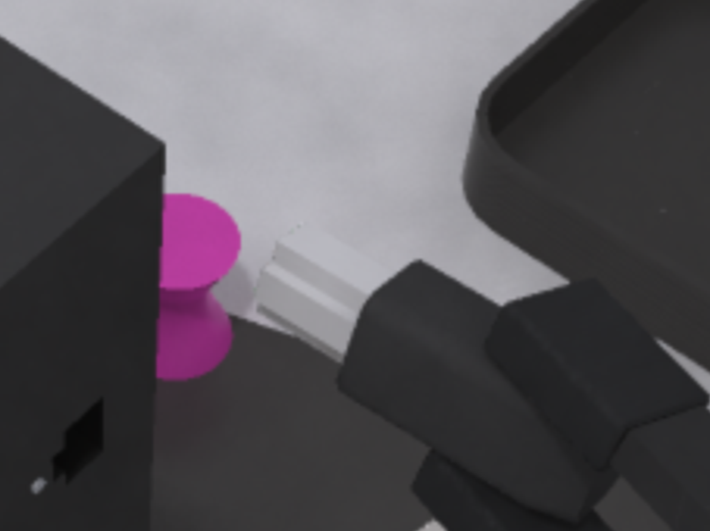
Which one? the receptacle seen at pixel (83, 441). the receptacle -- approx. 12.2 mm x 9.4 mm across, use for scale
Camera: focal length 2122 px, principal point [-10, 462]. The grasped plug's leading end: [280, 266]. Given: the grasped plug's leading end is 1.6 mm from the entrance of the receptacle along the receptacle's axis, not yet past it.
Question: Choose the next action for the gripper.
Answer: Tilt the grasped plug's rear end 2° toward the bottom of the picture, pivoting on its tip. Turn it 17° anticlockwise, as seen from its rear end. Move the grasped plug 32.3 mm toward the bottom of the picture and 16.5 mm toward the viewer. Then guide it straight in.
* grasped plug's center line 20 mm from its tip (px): [409, 343]
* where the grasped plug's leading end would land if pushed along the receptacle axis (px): [270, 259]
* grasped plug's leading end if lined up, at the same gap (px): [93, 448]
